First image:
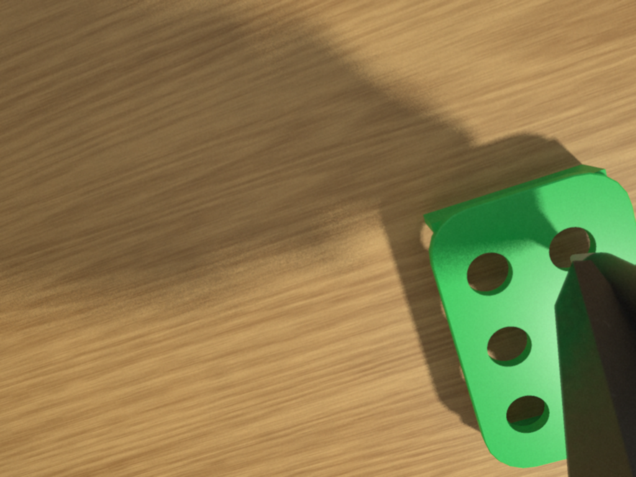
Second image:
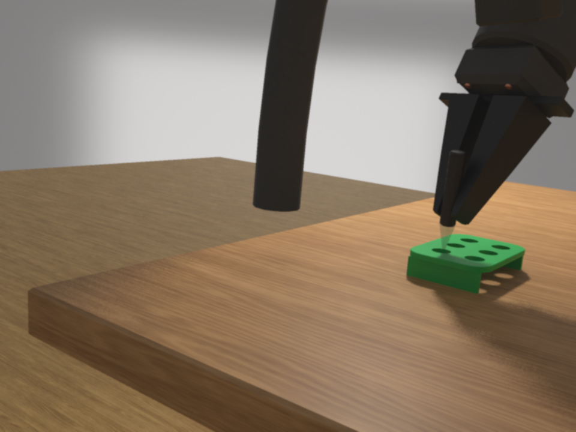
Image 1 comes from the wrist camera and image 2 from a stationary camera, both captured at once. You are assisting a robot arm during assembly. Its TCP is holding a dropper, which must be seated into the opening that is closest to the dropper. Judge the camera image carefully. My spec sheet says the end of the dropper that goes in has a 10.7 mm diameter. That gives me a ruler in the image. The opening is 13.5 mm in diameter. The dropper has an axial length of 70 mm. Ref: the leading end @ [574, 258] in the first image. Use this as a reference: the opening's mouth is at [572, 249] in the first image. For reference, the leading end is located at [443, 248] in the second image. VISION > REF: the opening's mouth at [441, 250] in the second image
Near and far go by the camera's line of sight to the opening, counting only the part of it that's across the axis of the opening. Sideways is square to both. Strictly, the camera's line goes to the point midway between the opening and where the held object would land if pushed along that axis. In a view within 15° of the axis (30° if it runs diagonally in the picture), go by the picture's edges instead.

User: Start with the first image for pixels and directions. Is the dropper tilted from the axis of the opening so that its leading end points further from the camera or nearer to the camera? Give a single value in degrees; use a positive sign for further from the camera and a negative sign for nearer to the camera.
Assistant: 7
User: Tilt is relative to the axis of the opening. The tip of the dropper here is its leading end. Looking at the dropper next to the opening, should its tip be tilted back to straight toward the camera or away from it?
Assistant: Its tip should be tilted back toward the camera.
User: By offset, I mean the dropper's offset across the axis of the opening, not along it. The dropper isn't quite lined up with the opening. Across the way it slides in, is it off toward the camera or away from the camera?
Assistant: away
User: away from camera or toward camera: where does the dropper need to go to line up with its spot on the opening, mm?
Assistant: toward camera, 1.2 mm
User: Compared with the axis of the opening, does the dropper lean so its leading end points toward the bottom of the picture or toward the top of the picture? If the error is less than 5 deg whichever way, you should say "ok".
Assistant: ok
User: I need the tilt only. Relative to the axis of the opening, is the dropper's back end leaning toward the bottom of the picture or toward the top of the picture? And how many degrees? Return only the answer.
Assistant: Up, 1 deg
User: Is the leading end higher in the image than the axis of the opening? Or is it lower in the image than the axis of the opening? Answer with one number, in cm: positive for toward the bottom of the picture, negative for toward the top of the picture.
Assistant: 0.19
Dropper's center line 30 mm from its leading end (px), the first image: [621, 285]
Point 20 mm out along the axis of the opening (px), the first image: [608, 270]
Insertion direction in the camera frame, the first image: [0.03, -0.24, 0.97]
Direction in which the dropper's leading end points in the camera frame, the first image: [0.13, -0.17, 0.98]
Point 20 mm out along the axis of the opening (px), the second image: [444, 222]
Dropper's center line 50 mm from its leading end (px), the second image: [454, 179]
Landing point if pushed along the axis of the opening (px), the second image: [443, 250]
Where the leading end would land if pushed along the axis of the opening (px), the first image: [571, 256]
